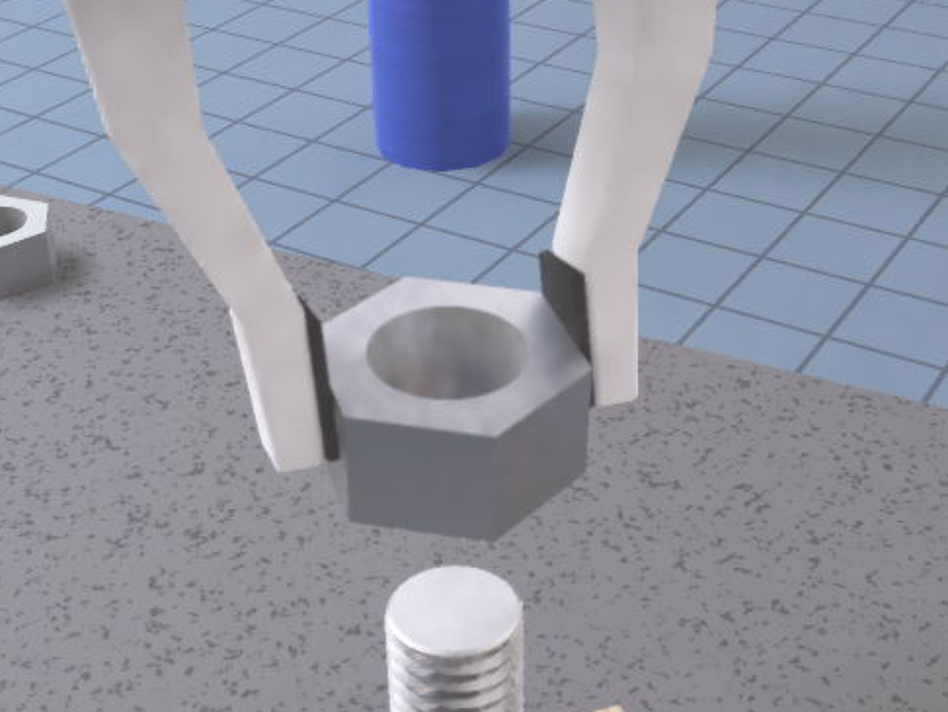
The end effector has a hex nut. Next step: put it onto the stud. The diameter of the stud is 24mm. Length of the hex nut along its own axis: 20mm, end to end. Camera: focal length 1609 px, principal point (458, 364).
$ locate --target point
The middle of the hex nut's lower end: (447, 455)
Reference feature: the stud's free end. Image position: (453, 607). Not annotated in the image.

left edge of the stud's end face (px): (390, 609)
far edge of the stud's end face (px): (452, 566)
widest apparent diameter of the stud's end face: 128 px
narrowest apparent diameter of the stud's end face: 85 px
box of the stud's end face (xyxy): [390, 566, 517, 651]
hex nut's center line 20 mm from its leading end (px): (447, 353)
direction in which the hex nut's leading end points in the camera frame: [-0.01, 0.81, 0.58]
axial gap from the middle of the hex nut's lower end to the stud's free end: 31.1 mm
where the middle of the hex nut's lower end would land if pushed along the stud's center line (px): (452, 603)
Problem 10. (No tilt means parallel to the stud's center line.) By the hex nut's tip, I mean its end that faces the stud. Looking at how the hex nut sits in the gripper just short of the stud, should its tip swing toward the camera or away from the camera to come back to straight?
Its tip should swing 3° toward the camera.
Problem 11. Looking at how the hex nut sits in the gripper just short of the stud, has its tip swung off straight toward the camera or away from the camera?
Its tip has swung 3° away from the camera.
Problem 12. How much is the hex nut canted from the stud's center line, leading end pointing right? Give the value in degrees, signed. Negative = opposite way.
-1
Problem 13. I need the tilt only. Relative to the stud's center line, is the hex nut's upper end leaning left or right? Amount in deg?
right, 1 deg
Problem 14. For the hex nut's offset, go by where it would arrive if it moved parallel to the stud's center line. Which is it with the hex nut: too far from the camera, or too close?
Too far from the camera, 0.8 mm.
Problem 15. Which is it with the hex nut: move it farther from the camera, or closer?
Move it closer to the camera, 0.8 mm.
